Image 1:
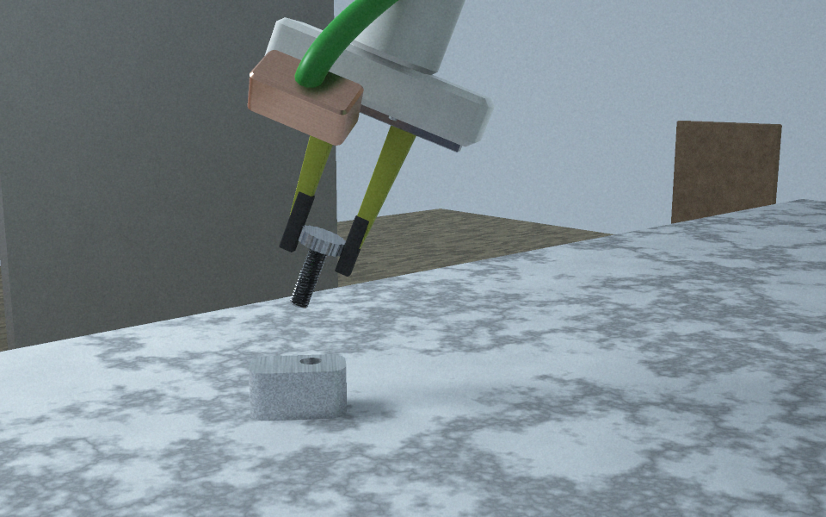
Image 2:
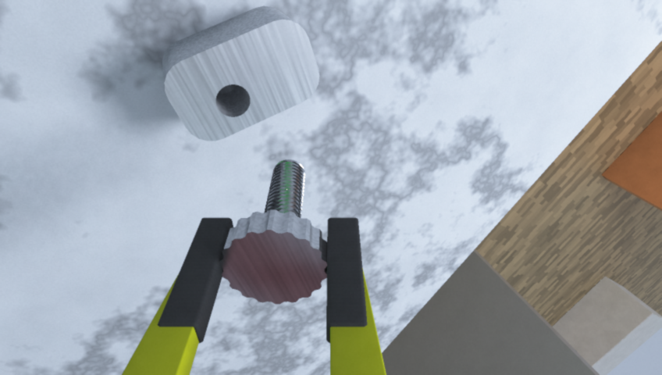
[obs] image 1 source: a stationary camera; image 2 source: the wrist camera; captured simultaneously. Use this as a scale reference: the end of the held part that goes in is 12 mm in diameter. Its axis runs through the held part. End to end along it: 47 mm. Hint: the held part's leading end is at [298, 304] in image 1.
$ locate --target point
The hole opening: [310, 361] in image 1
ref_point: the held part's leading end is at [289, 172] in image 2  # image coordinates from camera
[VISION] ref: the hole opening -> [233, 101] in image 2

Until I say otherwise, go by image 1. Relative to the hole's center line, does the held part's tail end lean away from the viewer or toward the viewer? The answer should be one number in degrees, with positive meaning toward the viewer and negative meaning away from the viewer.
6
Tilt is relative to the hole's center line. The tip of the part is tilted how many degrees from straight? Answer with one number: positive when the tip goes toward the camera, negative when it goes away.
-6°
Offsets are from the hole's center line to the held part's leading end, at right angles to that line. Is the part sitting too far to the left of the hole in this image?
Yes
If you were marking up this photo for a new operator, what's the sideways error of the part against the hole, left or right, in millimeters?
Left, 6.7 mm
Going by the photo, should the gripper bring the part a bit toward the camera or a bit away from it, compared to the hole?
A bit toward the camera, 21.0 mm.
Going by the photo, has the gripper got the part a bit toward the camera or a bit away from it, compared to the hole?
A bit away from the camera, 21.0 mm.
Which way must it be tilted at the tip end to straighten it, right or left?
right
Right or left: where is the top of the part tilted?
right
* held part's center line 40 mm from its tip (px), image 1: [320, 245]
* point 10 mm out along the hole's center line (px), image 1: [310, 345]
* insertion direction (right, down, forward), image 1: [0.00, 0.98, 0.19]
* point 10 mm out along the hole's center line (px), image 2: [237, 110]
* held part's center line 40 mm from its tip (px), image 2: [276, 250]
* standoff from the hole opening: 30.0 mm
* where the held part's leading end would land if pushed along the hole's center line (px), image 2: [269, 136]
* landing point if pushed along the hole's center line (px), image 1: [299, 351]
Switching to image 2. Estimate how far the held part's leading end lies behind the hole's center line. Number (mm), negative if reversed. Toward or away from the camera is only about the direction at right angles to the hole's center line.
21.1
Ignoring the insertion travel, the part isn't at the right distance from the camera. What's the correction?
Bring it closer to the camera.
